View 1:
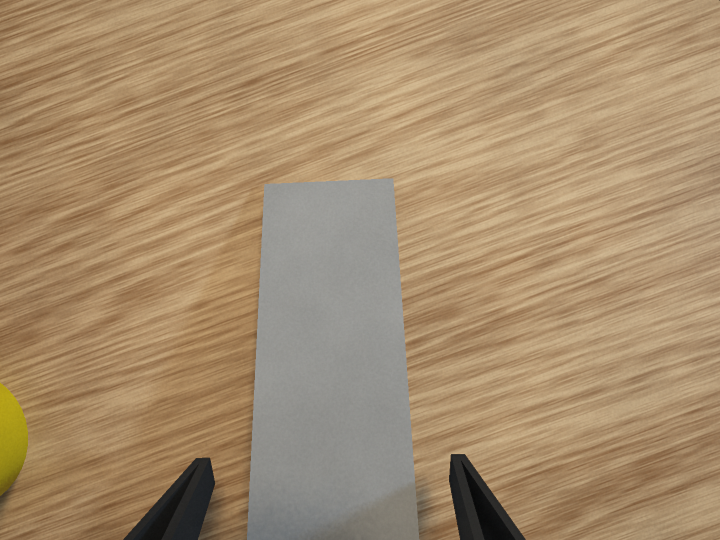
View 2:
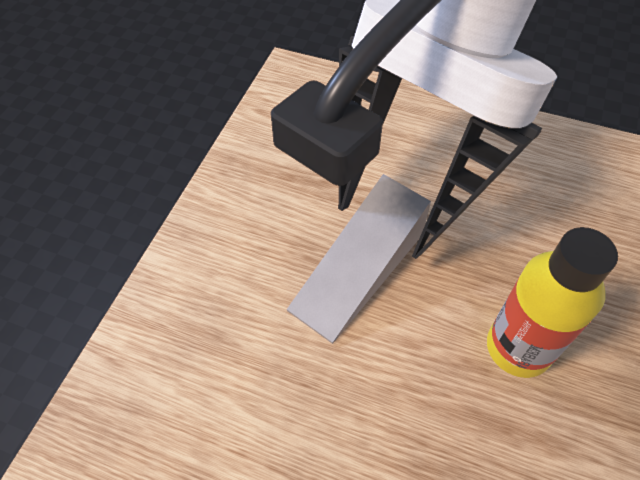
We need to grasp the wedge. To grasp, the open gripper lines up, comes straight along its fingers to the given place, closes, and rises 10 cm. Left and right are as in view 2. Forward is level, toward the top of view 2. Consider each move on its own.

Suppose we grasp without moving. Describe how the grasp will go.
It's held firmly, and lifts cleanly.

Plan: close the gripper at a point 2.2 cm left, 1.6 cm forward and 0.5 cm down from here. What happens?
A finger hits the wedge on the way in.

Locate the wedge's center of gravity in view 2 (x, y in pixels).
(371, 245)
